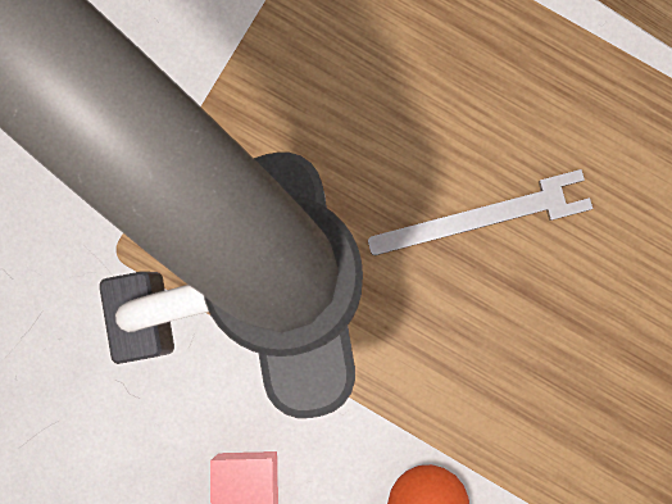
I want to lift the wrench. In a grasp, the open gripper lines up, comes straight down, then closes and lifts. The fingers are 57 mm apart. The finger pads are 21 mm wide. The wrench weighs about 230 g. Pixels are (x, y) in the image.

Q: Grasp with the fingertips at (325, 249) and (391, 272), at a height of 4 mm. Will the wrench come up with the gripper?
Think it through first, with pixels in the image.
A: Way in: clear.
The fingers overlap it by 5 mm from their tips.
They only catch its edge, so the first finger pushes it aside.
Answer: No
